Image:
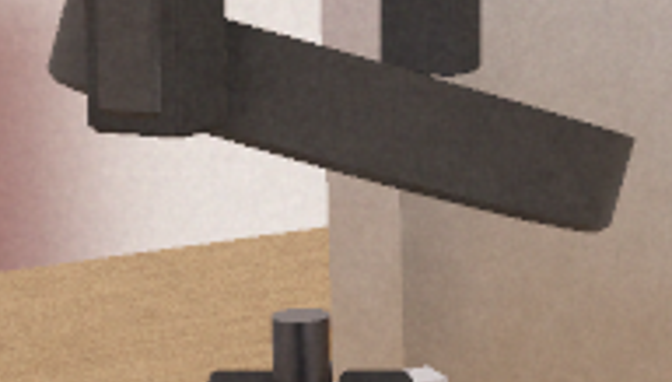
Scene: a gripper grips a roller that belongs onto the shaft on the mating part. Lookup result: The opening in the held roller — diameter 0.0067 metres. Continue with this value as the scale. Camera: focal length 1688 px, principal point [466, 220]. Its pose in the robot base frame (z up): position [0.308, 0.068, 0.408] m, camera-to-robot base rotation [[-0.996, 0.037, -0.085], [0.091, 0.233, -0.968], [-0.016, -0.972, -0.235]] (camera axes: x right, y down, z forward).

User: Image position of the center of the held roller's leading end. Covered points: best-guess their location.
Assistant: [331, 154]

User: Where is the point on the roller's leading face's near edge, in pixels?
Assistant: [345, 175]

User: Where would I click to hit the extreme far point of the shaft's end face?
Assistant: [300, 307]

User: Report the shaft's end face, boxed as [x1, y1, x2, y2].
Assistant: [270, 307, 329, 322]

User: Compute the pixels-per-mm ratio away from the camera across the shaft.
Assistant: 2.6

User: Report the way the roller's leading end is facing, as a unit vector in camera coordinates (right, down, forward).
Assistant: [-0.27, 0.96, 0.06]

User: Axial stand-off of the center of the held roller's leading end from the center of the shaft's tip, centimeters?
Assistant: 1.51 cm

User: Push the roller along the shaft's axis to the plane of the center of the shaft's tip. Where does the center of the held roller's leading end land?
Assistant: [336, 307]

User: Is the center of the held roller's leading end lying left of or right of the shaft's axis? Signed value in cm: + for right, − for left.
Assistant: 0.35

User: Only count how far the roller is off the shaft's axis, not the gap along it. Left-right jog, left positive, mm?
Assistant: 3.5 mm

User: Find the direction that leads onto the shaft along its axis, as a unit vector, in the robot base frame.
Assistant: [0.00, 0.04, -1.00]

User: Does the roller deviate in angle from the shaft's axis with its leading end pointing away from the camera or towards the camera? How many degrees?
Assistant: 6 deg towards

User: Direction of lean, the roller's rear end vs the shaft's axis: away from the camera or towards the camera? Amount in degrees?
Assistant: 6 deg away

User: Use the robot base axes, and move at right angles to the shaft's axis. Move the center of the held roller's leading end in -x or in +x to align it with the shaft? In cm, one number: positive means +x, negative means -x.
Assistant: 0.35

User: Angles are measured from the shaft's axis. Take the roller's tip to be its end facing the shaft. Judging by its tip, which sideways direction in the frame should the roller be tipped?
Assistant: Right

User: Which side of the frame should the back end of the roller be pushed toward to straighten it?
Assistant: Left

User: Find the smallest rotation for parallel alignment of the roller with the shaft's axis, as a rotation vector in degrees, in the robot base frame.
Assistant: [-6, 17, 1]
